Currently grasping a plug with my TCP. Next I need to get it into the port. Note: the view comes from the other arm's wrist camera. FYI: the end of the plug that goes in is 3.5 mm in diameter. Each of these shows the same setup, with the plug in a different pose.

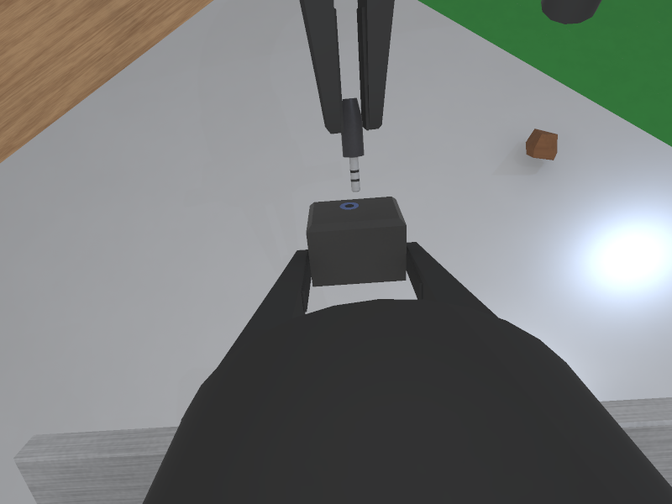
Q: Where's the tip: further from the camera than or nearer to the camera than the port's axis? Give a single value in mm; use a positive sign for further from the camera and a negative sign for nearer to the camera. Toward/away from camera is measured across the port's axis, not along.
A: -2.2
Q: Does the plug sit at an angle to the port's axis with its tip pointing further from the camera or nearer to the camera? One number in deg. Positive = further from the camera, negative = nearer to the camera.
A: -7
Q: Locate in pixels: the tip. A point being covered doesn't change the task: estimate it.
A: (356, 191)
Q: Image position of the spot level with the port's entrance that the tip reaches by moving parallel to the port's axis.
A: (356, 207)
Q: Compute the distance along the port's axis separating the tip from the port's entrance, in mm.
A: 6.9 mm

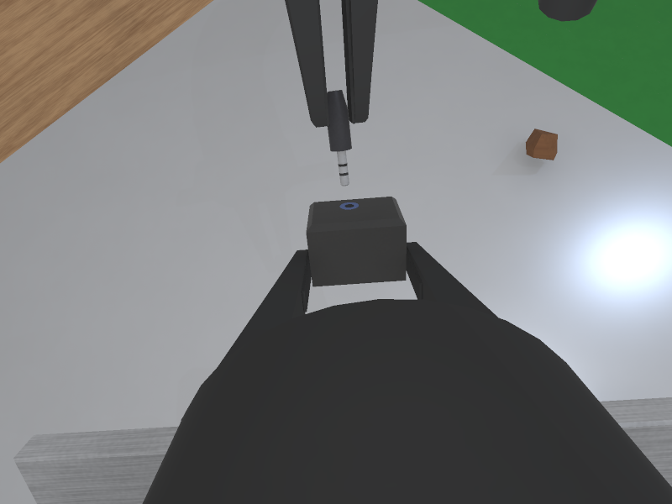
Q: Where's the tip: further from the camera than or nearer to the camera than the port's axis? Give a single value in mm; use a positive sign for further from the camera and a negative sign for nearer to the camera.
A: -3.0
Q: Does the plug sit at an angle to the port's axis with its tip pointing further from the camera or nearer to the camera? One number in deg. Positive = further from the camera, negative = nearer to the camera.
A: -4
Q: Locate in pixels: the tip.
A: (345, 185)
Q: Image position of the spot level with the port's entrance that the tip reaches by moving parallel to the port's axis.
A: (346, 208)
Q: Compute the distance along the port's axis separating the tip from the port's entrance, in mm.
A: 10.0 mm

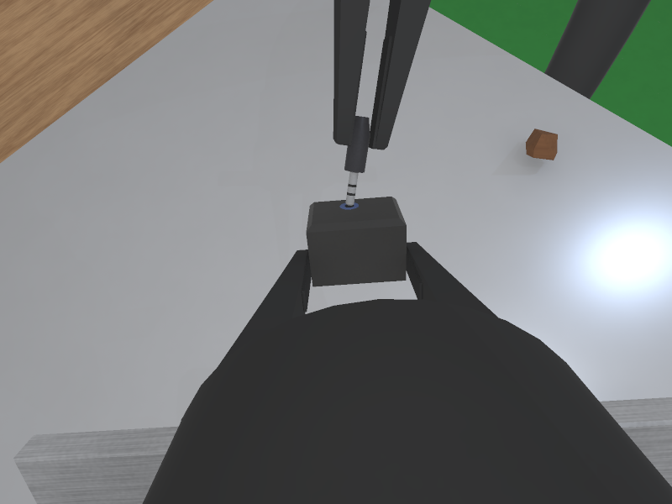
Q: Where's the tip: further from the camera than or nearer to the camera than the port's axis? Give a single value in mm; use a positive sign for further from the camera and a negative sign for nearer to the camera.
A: -0.1
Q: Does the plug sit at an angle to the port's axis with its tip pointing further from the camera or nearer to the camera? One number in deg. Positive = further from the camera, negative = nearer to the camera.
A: -9
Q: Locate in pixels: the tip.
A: (349, 204)
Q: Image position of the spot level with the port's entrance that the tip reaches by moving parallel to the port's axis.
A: (349, 206)
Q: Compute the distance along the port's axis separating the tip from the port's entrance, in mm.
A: 0.5 mm

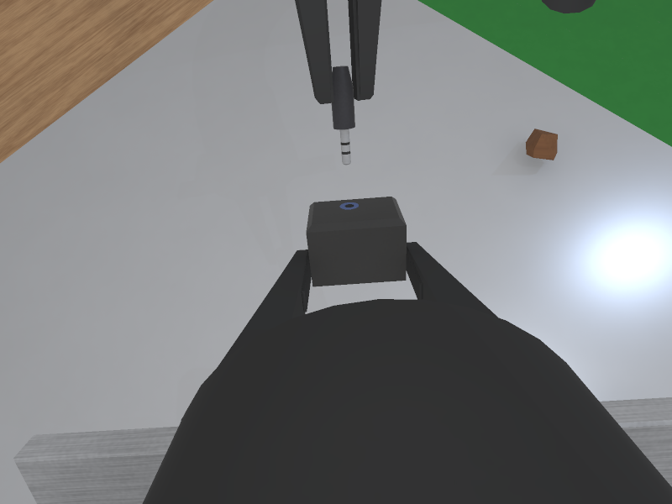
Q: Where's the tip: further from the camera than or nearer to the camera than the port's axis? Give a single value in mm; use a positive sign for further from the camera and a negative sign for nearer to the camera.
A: 0.0
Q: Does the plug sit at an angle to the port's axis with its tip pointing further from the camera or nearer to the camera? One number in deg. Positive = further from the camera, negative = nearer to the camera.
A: 0
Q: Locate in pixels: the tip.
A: (346, 164)
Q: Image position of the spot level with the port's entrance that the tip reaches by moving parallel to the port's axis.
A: (349, 205)
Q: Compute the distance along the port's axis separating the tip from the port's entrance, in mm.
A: 17.6 mm
